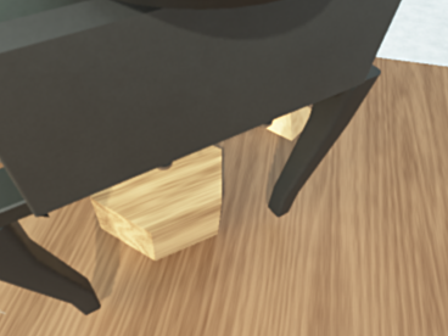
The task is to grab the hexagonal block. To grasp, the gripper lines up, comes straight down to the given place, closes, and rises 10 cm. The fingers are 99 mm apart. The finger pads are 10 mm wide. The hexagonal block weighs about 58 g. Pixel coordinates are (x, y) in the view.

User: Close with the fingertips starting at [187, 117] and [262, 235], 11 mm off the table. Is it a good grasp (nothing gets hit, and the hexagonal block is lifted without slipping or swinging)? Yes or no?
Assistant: No
